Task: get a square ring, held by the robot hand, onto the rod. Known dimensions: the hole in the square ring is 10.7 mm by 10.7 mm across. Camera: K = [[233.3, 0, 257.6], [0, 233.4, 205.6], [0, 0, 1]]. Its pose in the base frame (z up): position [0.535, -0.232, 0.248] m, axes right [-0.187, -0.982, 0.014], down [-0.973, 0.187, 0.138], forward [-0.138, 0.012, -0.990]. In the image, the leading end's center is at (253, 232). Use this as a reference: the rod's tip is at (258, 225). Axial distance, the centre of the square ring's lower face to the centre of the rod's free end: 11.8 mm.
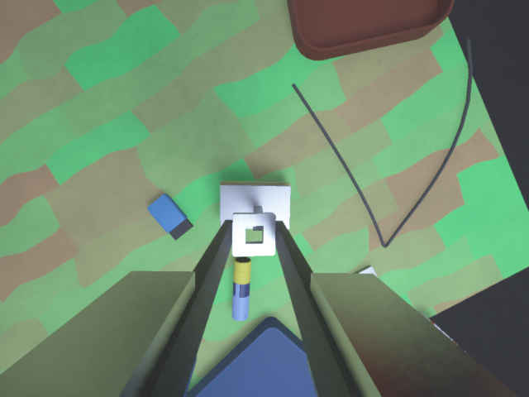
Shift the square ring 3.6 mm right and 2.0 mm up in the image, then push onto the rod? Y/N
No. Tilt the square ring's back end 8 degrees left, pivoting on its leading end. Then make that move, and push it straight on.
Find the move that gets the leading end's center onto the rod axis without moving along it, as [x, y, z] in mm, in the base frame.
[1.3, -3.9, 0.0]
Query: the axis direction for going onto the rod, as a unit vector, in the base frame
[0.00, 0.00, -1.00]
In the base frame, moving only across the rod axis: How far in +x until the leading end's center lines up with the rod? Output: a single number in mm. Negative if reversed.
1.3
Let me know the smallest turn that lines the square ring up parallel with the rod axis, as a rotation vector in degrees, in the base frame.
[-7, 2, 0]
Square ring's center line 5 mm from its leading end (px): (254, 234)
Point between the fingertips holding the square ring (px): (253, 232)
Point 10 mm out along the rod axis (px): (259, 228)
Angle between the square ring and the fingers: 8 degrees
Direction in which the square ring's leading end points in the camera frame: [-0.15, -0.14, 0.98]
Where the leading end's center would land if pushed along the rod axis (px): (253, 228)
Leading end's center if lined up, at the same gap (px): (259, 229)
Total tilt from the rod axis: 8 degrees
